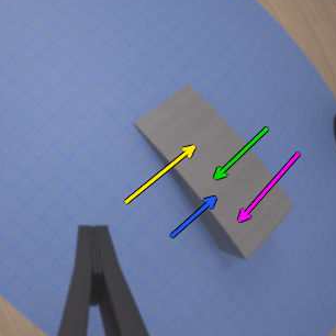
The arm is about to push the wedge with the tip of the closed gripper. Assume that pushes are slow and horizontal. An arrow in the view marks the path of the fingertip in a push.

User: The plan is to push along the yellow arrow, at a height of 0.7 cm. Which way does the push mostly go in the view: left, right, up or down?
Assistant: right

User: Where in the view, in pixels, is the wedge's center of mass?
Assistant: (227, 184)

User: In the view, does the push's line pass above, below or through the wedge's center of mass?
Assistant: Above it

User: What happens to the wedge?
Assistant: It slides, and turns clockwise by about 25° (seen from above).
